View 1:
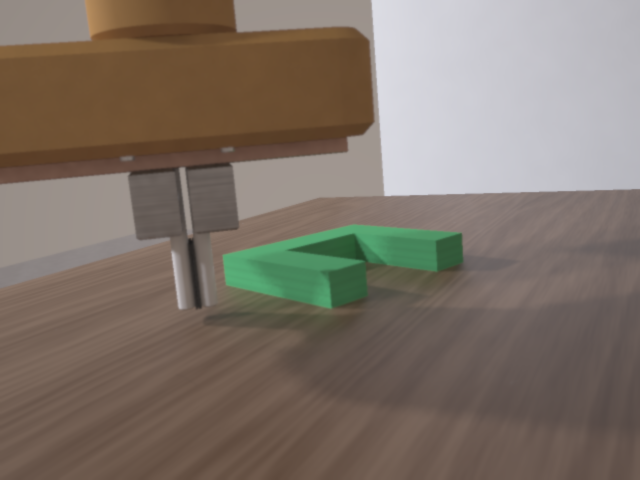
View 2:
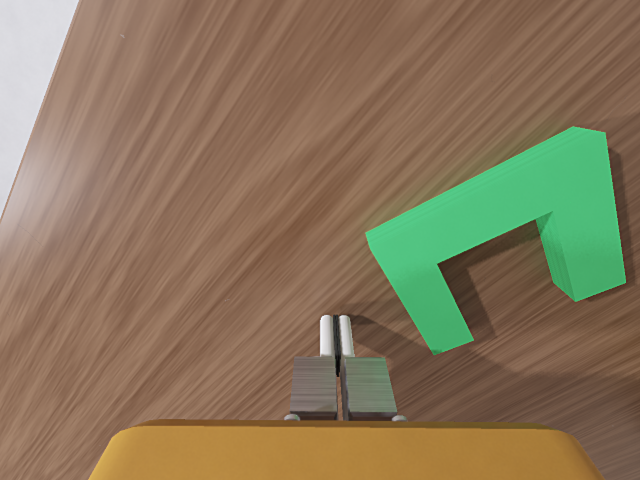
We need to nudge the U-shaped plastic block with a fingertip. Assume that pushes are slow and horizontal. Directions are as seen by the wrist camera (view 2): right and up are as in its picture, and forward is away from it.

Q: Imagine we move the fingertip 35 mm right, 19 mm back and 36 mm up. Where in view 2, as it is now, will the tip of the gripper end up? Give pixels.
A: (414, 257)

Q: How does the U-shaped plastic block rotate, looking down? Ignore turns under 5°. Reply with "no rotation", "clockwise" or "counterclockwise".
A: clockwise

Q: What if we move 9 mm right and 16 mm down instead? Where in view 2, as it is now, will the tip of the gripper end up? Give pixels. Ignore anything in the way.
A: (351, 355)
